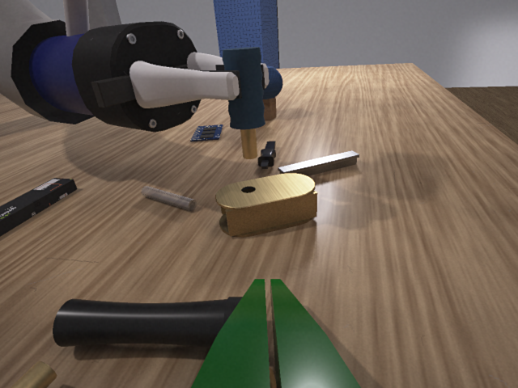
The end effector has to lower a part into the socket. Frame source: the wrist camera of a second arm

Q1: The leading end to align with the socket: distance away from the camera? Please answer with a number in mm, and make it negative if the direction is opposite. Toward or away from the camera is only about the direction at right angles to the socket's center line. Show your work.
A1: Leading end at [250, 156], socket at [248, 189]
Gap along the axis ≈ 21.3 mm
Pushed straight in, it lands at [253, 190]
Its miss has a component of 1.5 px nearer to the camera
Scale that way ≈ 0.79 px/mm
Offset = 1.5 / 0.79 = 1.9 mm
So: 1.9
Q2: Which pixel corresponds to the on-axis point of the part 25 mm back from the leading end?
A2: [246, 111]
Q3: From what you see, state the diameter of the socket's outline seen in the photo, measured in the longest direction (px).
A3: 14
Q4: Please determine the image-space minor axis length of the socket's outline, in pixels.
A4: 7
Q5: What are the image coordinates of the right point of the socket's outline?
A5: [255, 188]
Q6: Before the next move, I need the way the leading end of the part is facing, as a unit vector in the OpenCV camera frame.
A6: [0.07, 0.88, 0.47]
